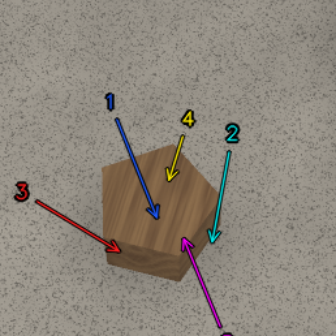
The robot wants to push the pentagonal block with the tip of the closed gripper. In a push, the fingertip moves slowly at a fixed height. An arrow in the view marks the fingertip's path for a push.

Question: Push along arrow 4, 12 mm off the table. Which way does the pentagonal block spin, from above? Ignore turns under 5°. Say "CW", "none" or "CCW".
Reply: none

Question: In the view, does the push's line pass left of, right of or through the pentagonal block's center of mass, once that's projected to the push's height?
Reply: Through it

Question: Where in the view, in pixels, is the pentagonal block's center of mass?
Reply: (156, 214)

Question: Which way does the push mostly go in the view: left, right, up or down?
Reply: down

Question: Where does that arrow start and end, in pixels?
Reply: From (182, 136) to (169, 180)
